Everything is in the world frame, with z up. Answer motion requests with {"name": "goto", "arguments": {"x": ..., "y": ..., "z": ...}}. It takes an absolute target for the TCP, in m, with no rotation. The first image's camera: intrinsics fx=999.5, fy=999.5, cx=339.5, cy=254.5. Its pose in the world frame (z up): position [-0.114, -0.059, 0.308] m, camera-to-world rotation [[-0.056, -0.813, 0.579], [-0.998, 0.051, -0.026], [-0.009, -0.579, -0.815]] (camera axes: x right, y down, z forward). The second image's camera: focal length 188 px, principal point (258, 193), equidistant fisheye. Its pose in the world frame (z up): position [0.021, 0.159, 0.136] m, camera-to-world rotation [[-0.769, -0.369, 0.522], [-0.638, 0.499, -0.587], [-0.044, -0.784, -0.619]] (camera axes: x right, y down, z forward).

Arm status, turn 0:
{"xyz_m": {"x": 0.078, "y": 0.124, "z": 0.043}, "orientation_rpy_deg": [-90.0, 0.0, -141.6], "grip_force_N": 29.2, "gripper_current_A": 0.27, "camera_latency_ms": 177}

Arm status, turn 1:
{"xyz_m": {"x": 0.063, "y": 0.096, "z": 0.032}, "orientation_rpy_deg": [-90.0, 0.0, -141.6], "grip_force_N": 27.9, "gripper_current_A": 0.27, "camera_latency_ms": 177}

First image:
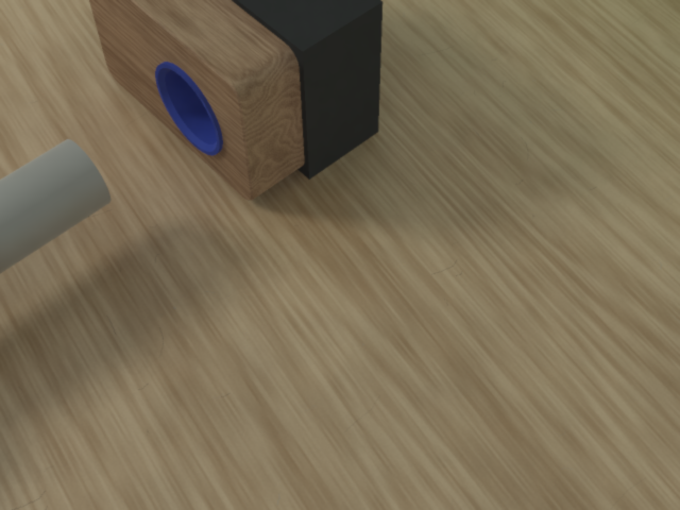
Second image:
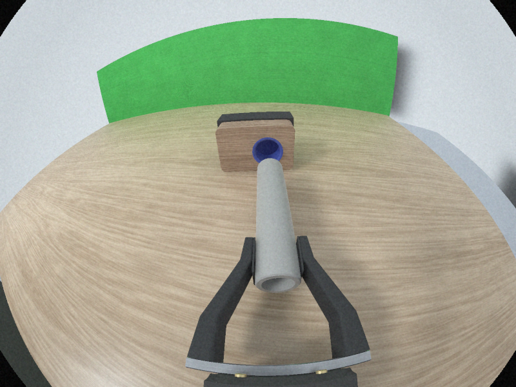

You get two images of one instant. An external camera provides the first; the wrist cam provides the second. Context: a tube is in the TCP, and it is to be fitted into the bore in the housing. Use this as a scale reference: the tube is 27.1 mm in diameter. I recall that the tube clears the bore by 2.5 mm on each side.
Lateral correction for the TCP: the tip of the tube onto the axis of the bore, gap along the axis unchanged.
{"name": "goto", "arguments": {"x": 0.064, "y": 0.097, "z": 0.031}}
